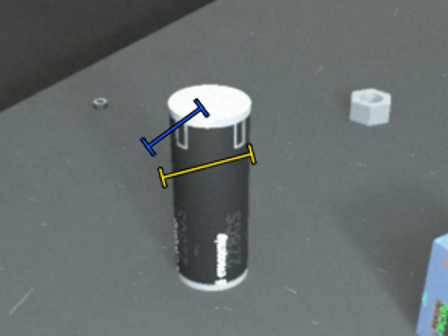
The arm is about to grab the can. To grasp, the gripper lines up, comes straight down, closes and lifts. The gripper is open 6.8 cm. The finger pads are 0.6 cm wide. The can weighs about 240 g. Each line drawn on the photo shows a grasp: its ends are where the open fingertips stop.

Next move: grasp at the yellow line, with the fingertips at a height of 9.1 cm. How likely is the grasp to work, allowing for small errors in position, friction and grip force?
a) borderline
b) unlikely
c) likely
c
